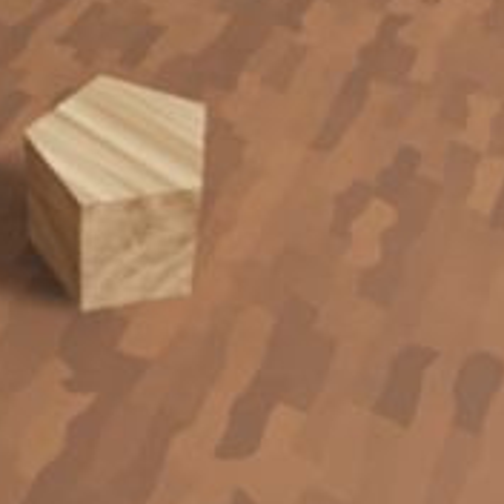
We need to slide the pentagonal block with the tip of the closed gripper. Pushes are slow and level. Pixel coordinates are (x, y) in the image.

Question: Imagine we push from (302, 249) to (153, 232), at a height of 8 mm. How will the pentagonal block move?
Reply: It slides along with almost no turn.
